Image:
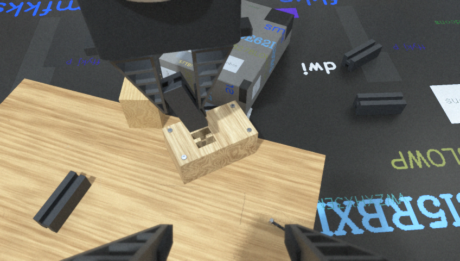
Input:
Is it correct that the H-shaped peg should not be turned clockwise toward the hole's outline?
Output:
Yes
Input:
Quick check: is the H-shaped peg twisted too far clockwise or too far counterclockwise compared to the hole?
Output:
clockwise
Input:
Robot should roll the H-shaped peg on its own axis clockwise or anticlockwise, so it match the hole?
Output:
anticlockwise
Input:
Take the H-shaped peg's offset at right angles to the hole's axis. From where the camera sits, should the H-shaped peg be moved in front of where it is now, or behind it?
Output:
behind
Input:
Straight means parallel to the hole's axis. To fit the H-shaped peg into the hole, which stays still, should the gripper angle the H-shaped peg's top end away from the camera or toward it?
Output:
Angle the top end 3.5 degrees toward the camera.
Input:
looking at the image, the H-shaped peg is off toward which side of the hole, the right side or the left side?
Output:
the left side
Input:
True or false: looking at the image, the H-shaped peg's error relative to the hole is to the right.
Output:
False
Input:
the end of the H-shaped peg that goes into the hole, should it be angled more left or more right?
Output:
left
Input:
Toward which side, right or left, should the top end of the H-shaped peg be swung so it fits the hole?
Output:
right
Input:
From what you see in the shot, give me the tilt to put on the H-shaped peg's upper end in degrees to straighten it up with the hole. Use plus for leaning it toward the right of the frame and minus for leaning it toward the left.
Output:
20.0°
